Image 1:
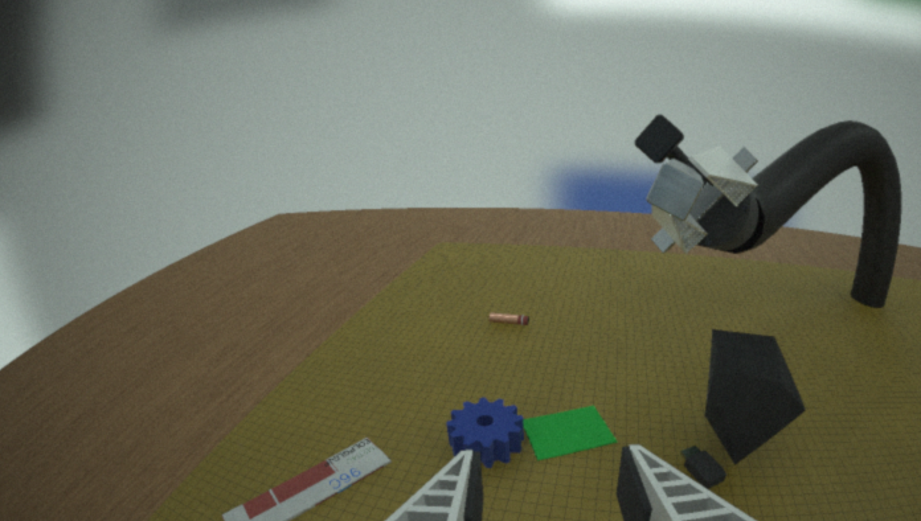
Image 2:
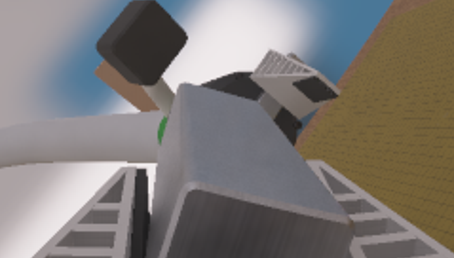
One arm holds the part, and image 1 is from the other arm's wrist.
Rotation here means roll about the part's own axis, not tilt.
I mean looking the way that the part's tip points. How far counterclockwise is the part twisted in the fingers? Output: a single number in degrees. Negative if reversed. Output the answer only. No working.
-17
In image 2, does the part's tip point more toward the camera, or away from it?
away
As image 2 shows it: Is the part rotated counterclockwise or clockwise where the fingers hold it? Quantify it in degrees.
clockwise, 17 degrees
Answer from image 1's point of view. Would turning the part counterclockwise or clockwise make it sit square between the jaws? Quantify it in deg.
clockwise, 17 degrees
